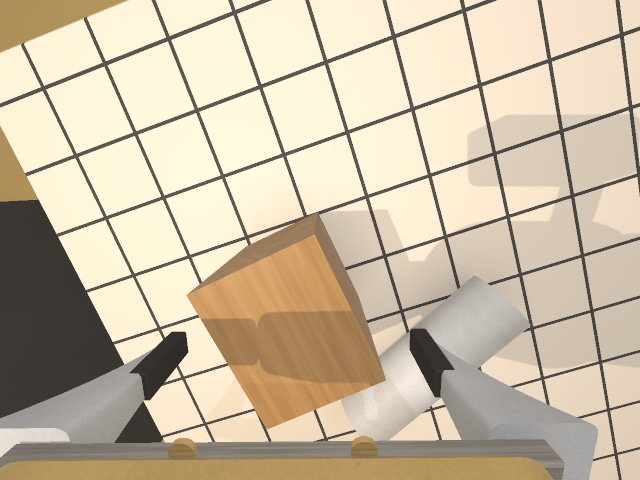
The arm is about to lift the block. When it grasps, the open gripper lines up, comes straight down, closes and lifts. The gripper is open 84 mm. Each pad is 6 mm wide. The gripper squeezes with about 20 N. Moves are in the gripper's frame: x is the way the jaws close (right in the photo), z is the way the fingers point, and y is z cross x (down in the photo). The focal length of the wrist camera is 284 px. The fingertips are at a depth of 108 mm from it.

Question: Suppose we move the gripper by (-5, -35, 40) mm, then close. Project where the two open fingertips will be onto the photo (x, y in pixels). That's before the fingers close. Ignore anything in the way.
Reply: (206, 232) and (376, 230)

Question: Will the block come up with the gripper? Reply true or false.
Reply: false
